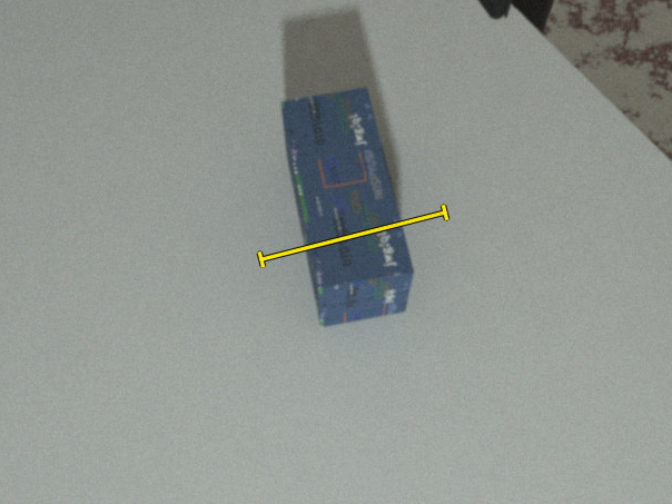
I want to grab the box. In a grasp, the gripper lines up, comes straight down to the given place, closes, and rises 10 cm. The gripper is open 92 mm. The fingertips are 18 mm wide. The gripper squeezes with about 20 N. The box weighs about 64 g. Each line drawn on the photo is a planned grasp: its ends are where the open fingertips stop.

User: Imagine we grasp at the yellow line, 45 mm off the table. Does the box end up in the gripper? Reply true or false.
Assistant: true
